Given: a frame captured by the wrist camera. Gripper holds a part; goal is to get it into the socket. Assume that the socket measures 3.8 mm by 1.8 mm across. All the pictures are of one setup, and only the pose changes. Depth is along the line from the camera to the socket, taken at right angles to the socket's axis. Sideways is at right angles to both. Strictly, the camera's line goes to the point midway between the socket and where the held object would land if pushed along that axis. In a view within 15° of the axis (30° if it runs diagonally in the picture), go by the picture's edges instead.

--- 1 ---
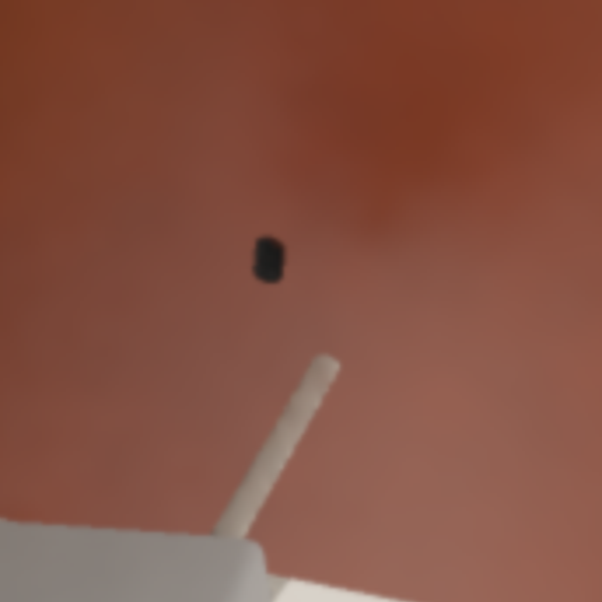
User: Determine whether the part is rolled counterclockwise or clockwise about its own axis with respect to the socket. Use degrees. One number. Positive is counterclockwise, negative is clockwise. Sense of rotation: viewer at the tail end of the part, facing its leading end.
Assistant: -13.0

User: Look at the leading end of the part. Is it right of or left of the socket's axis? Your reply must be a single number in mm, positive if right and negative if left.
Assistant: 5.2

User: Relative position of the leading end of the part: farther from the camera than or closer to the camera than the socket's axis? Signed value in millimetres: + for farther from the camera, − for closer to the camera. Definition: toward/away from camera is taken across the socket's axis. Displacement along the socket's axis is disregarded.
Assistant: 0.4

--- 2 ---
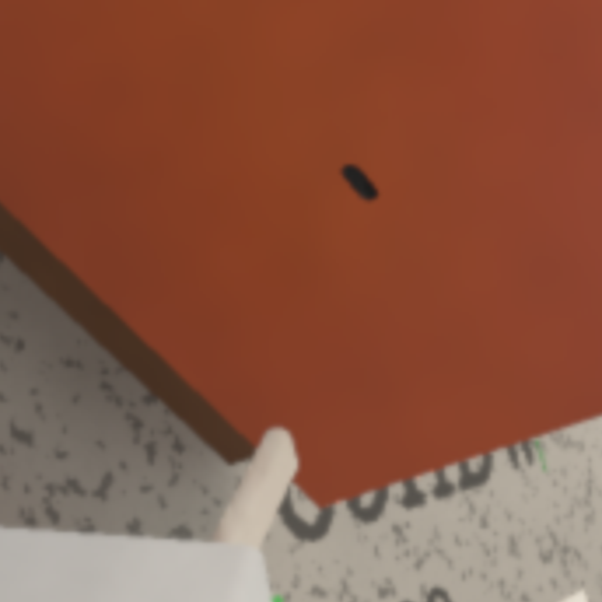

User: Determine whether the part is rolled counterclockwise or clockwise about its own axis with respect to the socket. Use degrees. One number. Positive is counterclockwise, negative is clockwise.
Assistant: -23.1

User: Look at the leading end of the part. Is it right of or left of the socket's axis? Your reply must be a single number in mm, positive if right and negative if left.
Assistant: 1.7

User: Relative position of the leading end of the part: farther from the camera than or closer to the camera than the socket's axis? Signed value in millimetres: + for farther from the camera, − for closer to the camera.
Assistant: -3.2

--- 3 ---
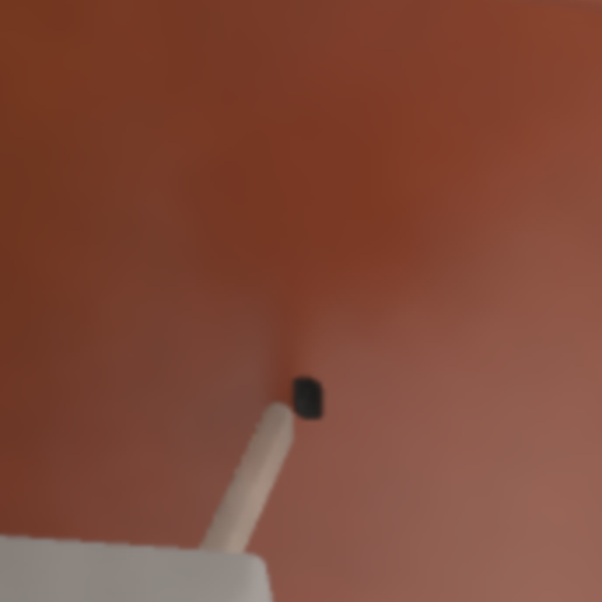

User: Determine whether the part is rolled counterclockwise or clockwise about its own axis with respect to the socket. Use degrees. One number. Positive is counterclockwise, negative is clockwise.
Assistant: 0.2

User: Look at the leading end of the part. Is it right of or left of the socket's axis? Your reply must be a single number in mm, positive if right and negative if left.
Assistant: -1.0

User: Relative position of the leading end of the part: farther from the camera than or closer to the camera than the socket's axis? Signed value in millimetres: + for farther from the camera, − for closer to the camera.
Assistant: 2.5

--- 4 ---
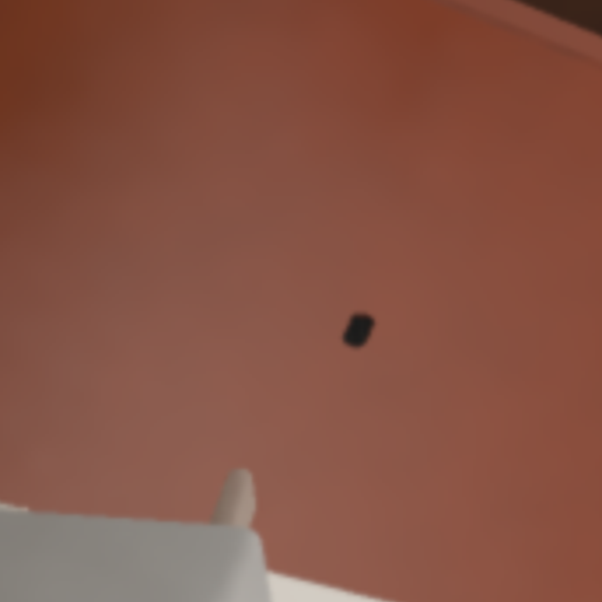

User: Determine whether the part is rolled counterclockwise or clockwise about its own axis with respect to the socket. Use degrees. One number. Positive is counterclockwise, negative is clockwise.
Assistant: 24.0

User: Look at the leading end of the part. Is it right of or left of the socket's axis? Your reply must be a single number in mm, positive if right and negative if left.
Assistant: -3.9

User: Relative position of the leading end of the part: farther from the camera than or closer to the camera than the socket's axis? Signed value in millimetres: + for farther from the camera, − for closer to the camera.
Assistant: -0.9
